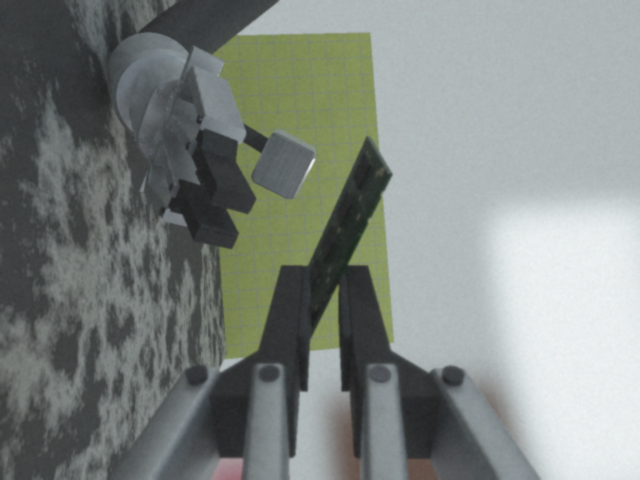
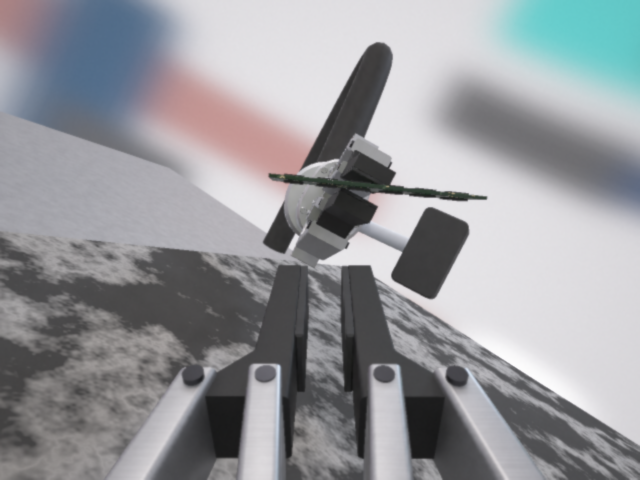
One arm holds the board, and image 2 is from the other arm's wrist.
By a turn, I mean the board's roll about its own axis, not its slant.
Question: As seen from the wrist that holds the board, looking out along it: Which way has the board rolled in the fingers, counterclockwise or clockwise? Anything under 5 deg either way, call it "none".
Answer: clockwise
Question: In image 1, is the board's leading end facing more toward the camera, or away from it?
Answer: away
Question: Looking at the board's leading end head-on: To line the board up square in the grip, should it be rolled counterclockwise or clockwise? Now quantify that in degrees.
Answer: clockwise, 22 deg
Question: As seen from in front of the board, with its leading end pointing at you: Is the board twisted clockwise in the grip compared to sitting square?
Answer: no
